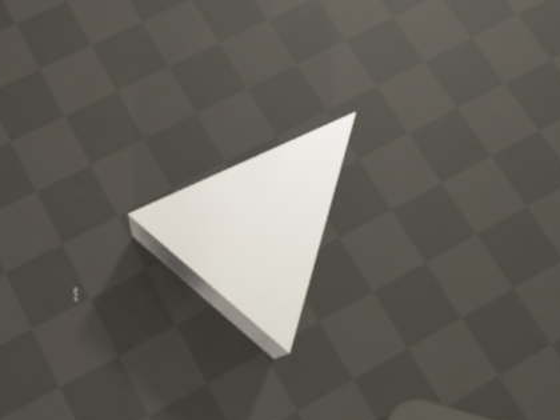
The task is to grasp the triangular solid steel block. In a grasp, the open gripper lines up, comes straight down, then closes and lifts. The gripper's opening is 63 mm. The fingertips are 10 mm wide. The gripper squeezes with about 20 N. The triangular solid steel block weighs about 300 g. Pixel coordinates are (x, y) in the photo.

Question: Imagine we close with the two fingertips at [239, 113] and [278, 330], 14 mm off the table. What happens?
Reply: A finger hits the triangular solid steel block on the way in.
